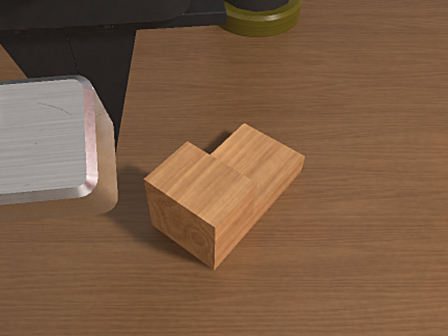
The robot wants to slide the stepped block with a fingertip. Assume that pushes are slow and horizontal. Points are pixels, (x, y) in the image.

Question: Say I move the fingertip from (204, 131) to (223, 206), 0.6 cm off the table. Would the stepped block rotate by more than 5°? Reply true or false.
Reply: true
